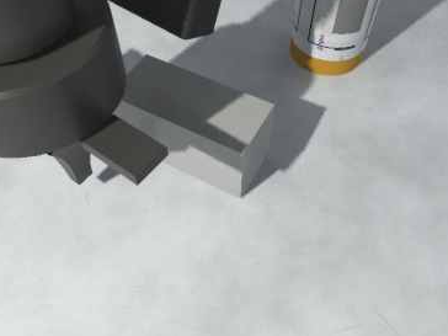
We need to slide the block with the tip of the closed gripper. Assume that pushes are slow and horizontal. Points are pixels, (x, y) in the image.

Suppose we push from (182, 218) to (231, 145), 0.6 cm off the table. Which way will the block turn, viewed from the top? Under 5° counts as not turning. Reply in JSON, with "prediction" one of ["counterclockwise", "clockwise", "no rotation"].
{"prediction": "counterclockwise"}
